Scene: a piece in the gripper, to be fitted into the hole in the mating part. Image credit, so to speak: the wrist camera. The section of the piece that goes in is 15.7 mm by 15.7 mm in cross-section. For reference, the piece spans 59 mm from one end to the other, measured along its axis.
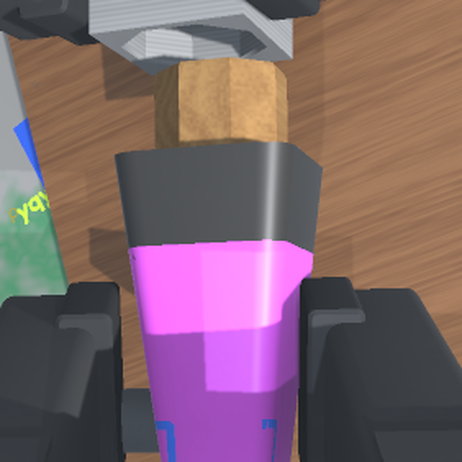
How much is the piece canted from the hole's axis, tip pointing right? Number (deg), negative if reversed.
-1
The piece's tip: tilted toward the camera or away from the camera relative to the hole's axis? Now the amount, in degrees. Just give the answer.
toward, 3°
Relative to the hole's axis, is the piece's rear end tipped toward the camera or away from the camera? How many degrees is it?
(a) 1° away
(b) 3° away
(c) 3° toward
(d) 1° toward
b
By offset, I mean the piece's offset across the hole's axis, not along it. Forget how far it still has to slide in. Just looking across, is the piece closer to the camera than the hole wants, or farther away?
farther away
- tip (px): [220, 72]
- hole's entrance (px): [194, 47]
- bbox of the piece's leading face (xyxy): [159, 57, 281, 86]
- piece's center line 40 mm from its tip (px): [226, 387]
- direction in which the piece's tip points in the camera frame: [-0.02, -1.00, 0.01]
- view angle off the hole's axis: 73°
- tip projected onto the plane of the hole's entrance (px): [220, 51]
